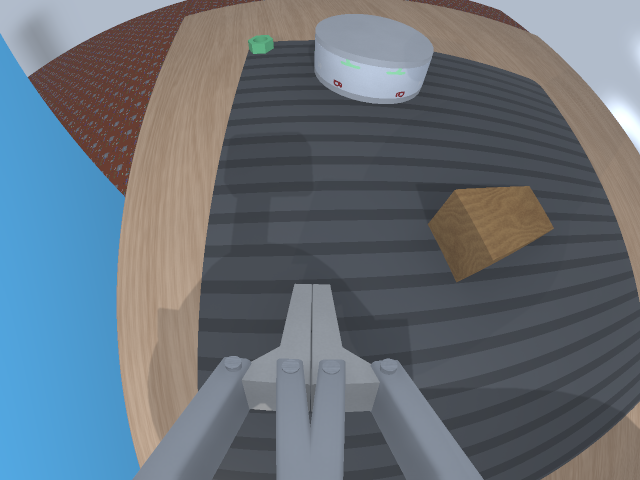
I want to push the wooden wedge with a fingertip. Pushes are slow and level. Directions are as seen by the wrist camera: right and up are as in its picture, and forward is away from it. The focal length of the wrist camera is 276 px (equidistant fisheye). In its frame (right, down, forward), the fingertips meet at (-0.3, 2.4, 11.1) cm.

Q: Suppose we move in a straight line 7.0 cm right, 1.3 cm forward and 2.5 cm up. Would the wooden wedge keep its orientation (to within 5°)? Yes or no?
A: Yes

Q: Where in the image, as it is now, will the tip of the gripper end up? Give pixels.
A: (457, 237)

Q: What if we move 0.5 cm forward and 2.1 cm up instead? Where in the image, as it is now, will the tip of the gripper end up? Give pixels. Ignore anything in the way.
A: (312, 247)

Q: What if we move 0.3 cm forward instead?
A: (312, 297)
